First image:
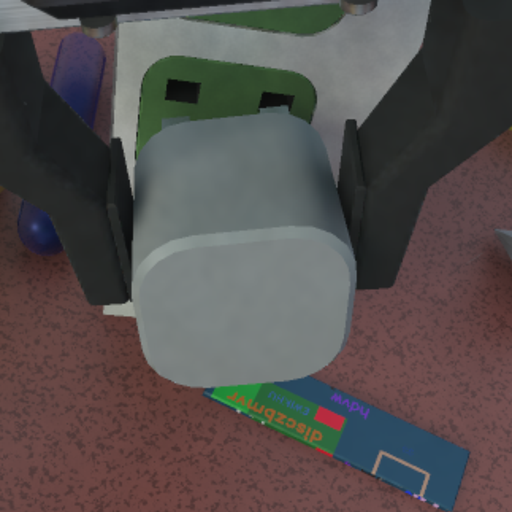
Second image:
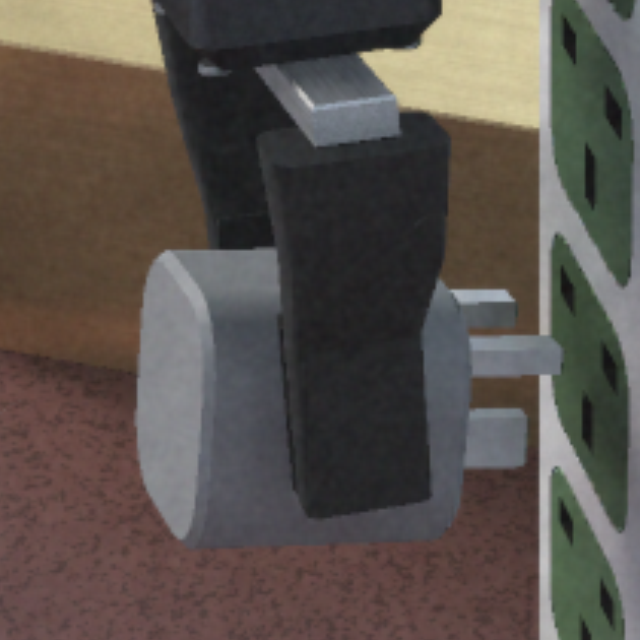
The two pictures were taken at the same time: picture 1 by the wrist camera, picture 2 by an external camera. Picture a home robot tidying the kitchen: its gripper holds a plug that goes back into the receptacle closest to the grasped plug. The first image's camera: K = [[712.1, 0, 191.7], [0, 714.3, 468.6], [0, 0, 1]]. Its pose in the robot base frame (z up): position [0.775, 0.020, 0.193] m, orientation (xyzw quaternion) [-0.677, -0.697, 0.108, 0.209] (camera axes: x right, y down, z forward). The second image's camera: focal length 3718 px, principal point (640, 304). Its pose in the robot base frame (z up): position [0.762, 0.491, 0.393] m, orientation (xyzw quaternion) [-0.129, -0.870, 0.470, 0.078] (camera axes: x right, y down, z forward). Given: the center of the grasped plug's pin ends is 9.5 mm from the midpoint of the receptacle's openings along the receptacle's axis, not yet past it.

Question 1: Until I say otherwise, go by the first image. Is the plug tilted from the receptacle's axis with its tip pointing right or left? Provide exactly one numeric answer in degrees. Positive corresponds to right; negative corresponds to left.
-2
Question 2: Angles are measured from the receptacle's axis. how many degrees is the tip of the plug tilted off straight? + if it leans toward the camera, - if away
-9°
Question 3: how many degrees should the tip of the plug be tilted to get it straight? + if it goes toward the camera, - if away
+9°
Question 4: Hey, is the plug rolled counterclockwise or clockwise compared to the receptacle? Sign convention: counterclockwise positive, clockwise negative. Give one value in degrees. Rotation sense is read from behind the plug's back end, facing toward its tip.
+13
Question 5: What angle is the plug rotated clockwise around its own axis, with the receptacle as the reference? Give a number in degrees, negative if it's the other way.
-13
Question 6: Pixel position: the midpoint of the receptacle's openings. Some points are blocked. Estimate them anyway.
(222, 132)
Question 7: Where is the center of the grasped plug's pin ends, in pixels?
(226, 158)
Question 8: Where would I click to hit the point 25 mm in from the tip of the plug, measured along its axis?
(234, 223)
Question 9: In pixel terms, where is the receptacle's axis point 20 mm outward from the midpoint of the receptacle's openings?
(224, 192)
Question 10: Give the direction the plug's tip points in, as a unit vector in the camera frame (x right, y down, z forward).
[-0.04, -0.81, 0.58]
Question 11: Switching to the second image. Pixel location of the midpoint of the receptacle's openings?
(588, 381)
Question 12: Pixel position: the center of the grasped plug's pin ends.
(529, 390)
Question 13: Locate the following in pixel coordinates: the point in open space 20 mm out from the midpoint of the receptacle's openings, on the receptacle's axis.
(460, 402)
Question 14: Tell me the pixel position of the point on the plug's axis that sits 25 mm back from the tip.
(369, 394)
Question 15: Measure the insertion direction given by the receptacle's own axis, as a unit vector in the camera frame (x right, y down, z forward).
[0.95, -0.15, 0.26]
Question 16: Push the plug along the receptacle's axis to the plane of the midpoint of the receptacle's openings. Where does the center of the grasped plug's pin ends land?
(589, 380)
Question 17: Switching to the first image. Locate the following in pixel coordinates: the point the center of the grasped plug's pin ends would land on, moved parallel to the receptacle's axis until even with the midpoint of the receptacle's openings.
(225, 130)
